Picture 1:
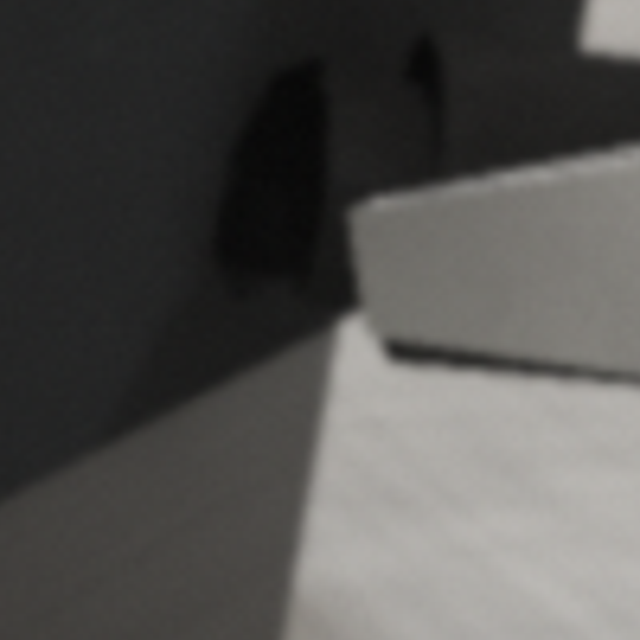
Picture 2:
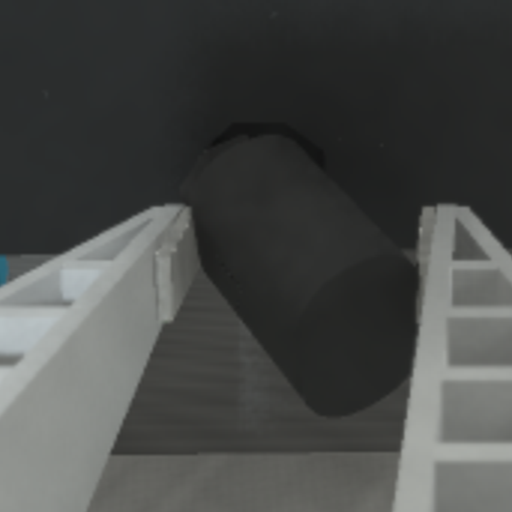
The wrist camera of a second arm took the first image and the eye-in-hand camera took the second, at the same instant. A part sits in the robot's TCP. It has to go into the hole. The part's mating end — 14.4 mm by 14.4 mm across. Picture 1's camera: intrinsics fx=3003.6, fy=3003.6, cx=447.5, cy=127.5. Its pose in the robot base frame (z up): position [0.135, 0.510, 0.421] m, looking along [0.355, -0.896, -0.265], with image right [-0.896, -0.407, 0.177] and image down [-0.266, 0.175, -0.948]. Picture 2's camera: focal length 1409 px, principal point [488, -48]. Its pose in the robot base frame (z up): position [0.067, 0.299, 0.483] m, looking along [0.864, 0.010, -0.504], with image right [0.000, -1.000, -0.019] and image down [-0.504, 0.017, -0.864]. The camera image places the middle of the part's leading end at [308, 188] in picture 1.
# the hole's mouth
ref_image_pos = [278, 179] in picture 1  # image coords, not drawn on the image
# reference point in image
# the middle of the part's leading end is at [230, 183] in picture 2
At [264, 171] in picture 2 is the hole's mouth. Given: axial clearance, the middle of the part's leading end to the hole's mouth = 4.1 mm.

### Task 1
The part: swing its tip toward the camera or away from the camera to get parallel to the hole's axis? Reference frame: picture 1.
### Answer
Away
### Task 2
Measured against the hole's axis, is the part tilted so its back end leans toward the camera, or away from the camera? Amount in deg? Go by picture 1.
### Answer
Away, 33.2 degrees
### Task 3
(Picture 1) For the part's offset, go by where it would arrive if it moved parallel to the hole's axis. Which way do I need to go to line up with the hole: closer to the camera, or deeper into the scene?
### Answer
Deeper into the scene.
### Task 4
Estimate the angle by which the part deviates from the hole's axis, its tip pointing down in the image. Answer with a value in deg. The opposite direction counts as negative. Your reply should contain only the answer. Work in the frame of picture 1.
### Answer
+11.4
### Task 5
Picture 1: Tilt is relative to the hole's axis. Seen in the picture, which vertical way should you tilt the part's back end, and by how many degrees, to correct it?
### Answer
Down, 11.4°
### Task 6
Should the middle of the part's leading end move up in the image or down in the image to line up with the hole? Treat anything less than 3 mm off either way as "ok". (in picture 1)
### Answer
ok
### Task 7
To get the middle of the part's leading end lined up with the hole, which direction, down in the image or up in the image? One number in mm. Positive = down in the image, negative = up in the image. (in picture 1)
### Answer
0.0
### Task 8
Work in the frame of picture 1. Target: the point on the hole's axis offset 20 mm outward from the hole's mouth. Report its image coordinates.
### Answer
[543, 262]
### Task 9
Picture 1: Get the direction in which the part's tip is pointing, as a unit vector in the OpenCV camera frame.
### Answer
[-0.97, -0.10, -0.22]
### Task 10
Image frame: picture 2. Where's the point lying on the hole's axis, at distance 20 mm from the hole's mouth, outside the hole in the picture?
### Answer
[242, 275]
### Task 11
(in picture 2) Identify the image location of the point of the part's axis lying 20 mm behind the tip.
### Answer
[301, 266]
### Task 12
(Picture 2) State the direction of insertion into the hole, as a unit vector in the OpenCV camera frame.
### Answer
[0.00, -0.50, 0.86]
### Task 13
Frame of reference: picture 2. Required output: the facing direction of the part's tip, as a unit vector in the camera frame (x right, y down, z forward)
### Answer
[-0.57, -0.39, 0.72]
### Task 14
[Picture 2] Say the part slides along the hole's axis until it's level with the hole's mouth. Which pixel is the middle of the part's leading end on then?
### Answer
[235, 164]
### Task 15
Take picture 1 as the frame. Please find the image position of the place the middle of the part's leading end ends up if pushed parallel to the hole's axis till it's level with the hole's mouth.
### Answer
[254, 171]
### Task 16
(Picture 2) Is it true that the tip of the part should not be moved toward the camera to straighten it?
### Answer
No
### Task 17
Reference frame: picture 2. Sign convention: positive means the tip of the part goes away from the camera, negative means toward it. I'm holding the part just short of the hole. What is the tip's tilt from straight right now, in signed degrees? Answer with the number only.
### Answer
12.0
